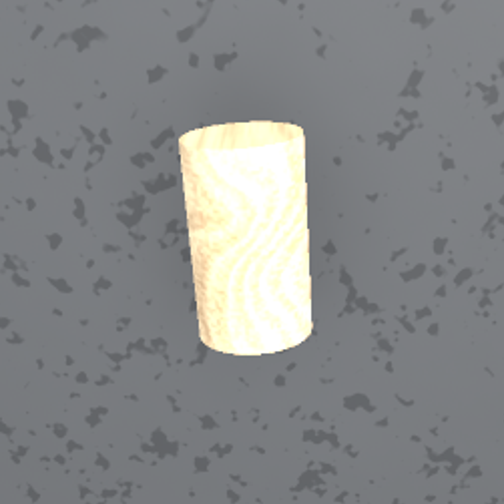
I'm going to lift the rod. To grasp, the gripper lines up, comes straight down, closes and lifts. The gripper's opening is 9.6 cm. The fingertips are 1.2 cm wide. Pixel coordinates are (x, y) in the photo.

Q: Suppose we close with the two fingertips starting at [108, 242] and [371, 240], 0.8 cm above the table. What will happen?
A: It's held firmly, and lifts cleanly.
